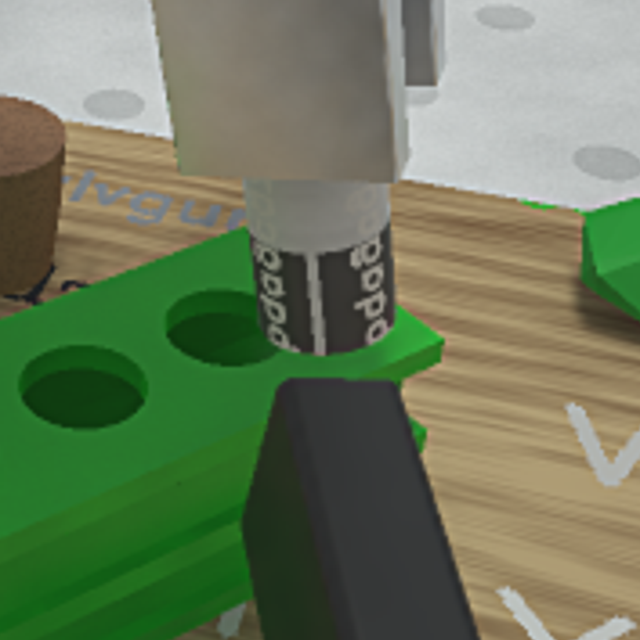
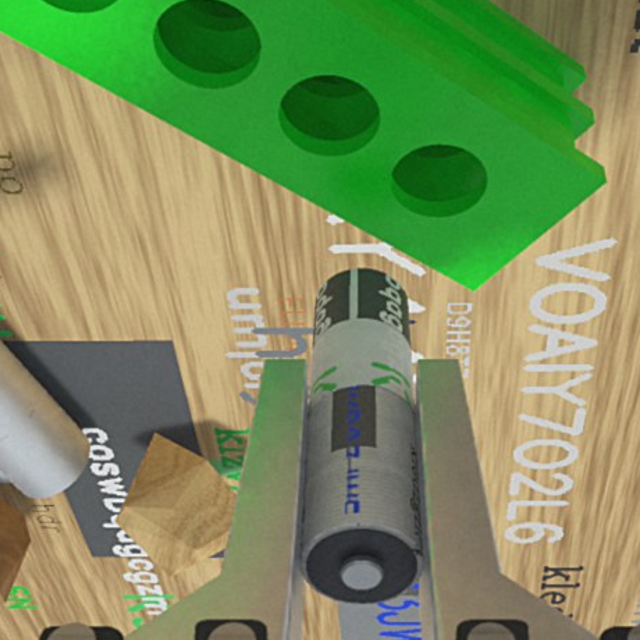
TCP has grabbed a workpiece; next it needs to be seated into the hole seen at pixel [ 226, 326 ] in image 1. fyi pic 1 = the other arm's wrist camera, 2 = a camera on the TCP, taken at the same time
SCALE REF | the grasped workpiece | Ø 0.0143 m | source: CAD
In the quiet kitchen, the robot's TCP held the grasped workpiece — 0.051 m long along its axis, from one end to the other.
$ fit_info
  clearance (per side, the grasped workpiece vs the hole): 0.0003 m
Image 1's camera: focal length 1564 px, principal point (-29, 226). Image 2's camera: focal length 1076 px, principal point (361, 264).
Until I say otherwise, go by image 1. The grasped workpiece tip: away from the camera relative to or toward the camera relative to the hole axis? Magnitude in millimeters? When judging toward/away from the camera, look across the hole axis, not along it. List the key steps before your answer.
Image 1: tip at (327, 319), hole at (226, 326)
Image 2: tip at (361, 304), hole at (438, 182)
Let g be the gap along the axis, d the offset away from image 1's camera, and s the offset to the right in image 1
s ≈ 11.0 mm
In image 1 it looks 1.8 mm out along the axis: 0.79 g + 0.62 d - 0.02 s = 1.8
In image 2 it looks -12.4 mm across the axis (right is positive): 0.99 d + 0.11 s = -12.4
Solving: g = 13.3 mm, d = -13.7 mm
Answer: Toward, 13.7 mm
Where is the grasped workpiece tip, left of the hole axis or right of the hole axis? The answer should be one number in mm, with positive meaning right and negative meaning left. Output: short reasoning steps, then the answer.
Tip at (327, 319), hole at (226, 326)
Gap along the axis ≈ 13.4 mm
Pushed straight in, it lands at (314, 413)
Its miss has a component of 97.5 px right
Scale that way ≈ 8.86 px/mm
Offset = 97.5 / 8.86 = 11.0 mm
Answer: 11.0
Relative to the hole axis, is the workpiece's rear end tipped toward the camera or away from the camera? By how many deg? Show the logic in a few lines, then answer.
Tip at (327, 319)
10 mm back along its center line: (319, 239)
If it were straight, that would be at (337, 242)
The difference has a component of 3.4 px away from the camera
At about 5.53 px/mm, that's 3.4 / 5.53 = 0.6 mm
Its rear end leans asin(0.6 / 10) = 3° that way, so its tip points toward the camera
Answer: Away, 3°
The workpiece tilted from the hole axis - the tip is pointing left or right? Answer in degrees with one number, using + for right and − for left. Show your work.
Tip at (327, 319)
10 mm back along its center line: (319, 239)
If it were straight, that would be at (337, 242)
The difference has a component of 17.7 px left
At about 9.99 px/mm, that's 17.7 / 9.99 = 1.8 mm
Its rear end leans asin(1.8 / 10) = 10° that way, so its tip points right
Answer: 10
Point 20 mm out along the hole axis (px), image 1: (237, 187)
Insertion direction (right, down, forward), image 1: [0.03, 0.82, 0.57]
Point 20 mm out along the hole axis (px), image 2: (442, 277)
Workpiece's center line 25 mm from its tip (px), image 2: (361, 417)
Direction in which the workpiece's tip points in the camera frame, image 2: [0.00, -0.57, 0.82]
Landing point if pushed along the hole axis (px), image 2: (364, 243)
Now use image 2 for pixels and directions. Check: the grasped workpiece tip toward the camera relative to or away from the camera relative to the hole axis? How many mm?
Away, 13.1 mm
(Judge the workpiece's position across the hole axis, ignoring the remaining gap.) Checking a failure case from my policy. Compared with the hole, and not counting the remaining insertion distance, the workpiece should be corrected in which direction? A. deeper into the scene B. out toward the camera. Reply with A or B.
B
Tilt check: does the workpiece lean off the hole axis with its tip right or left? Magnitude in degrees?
Left, 2°
